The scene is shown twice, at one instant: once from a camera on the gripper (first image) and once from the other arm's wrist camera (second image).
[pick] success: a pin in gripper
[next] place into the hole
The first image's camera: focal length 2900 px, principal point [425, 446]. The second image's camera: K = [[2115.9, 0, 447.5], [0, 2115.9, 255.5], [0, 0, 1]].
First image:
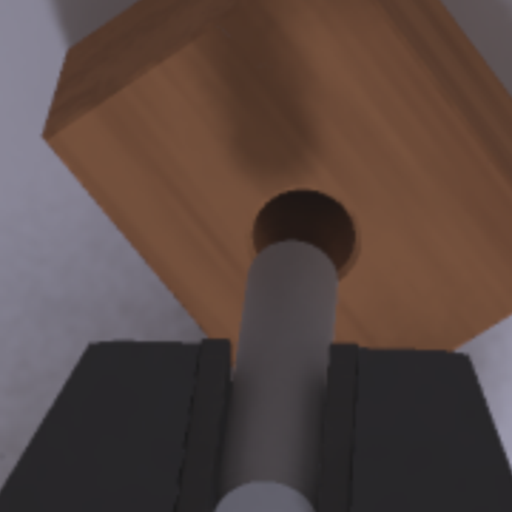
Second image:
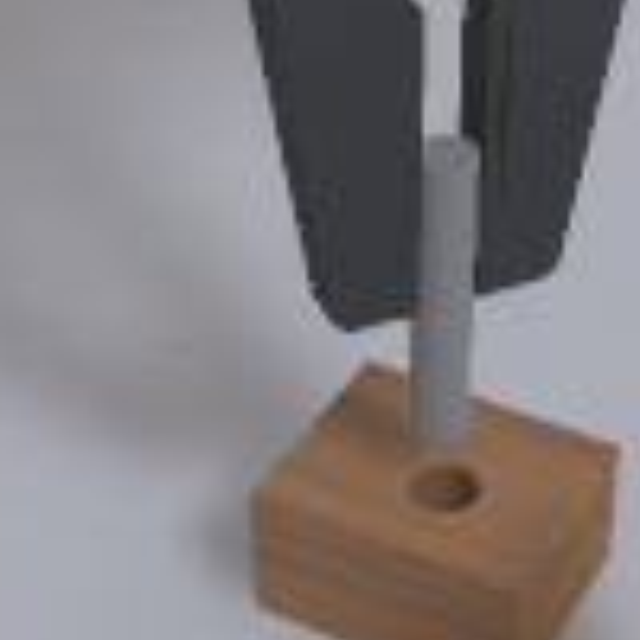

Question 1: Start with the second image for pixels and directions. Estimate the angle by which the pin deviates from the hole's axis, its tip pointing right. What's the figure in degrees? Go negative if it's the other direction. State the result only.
0.2

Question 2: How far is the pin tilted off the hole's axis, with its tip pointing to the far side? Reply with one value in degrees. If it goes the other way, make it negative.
0.2

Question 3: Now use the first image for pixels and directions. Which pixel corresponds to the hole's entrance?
[303, 239]

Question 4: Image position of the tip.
[292, 281]

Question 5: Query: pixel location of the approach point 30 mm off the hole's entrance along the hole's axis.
[280, 480]

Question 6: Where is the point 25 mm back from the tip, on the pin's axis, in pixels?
[269, 492]

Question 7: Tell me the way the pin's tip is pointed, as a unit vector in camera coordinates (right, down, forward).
[0.01, -0.50, 0.87]

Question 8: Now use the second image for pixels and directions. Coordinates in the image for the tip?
[438, 421]

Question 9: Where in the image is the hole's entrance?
[443, 484]

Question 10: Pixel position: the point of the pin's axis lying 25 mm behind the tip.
[444, 189]

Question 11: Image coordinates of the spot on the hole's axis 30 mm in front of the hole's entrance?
[452, 213]

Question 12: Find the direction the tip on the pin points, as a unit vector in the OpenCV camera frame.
[-0.02, 0.81, 0.59]

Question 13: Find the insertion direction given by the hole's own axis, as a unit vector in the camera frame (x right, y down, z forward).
[-0.03, 0.81, 0.59]

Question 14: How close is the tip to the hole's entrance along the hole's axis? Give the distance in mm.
7.2 mm

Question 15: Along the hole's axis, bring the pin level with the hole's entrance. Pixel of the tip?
[436, 481]

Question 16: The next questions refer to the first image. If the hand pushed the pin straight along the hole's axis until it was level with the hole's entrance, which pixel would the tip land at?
[297, 230]
